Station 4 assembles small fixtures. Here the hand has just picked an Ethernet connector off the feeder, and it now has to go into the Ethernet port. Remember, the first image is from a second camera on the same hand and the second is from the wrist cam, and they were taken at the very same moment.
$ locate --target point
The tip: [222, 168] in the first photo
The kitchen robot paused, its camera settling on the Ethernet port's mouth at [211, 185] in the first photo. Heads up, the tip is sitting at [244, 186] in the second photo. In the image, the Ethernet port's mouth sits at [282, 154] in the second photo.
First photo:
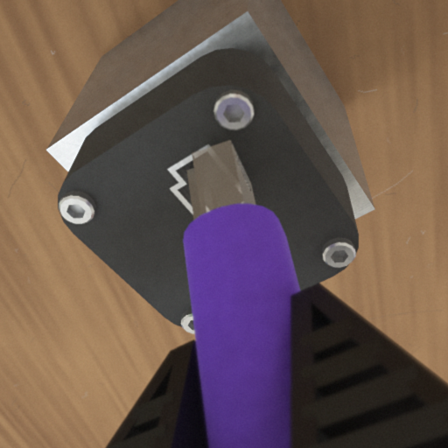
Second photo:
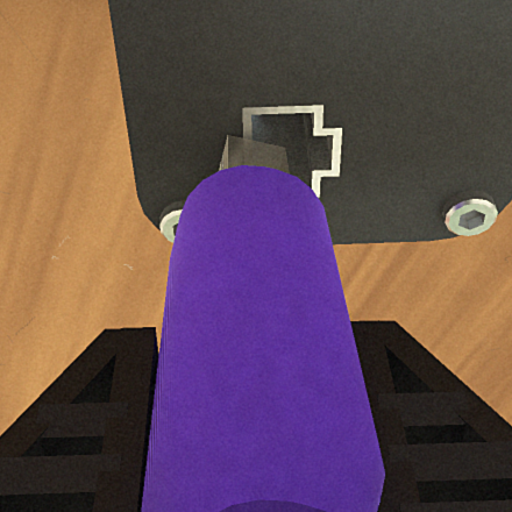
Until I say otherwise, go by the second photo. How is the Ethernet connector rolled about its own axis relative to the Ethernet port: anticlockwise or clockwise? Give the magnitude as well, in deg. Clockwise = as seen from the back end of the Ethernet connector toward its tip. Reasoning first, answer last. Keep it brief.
Across its tip, its midline runs from [206, 178] to [281, 194]
Matched to the Ethernet port, that would run from [205, 188] to [282, 185]
So it's rolled about 16° clockwise
Final answer: clockwise, 16 degrees
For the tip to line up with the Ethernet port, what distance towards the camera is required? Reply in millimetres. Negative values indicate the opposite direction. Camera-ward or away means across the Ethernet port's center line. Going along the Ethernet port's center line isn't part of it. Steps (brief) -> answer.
The second photo: tip at [244, 186], Ethernet port at [282, 154]
The first photo: tip at [222, 168], Ethernet port at [211, 185]
Let g be the gap along the axis, d the offset away from the second photo's camera, and s the offset to the right in the second photo
s ≈ -4.6 mm
In the second photo it looks 3.3 mm out along the axis: 0.66 g + 0.75 d + 0.03 s = 3.3
In the first photo it looks -3.1 mm out along the axis: 0.54 g - 0.61 d + 0.57 s = -3.1
Solving: g = 2.2 mm, d = 2.7 mm
Final answer: 2.7
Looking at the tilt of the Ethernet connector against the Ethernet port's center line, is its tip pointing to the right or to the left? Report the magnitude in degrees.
left, 1 degree
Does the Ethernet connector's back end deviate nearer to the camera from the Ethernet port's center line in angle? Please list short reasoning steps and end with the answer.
If it were straight, the Ethernet connector would be seen about 43° from end-on
It's seen about 24° from end-on
Its back end leans 43 - 24 = 19° nearer to the camera, so its tip points further from the camera
Final answer: yes
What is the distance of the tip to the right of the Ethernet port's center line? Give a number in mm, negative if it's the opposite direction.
-4.6
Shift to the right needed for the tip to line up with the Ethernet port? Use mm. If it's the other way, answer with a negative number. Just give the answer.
4.6
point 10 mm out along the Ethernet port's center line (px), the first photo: [207, 218]
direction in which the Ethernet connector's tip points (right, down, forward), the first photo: [-0.17, -0.80, 0.58]
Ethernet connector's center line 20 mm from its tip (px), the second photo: [248, 273]
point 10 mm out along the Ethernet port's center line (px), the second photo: [287, 216]
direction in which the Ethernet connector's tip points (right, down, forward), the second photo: [-0.03, -0.42, 0.91]
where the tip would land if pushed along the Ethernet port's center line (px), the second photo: [243, 174]
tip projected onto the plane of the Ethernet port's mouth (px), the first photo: [223, 161]
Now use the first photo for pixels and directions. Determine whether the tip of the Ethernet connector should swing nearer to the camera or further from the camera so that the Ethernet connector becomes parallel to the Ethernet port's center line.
further
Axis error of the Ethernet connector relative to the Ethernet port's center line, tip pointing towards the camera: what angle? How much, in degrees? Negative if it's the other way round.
15
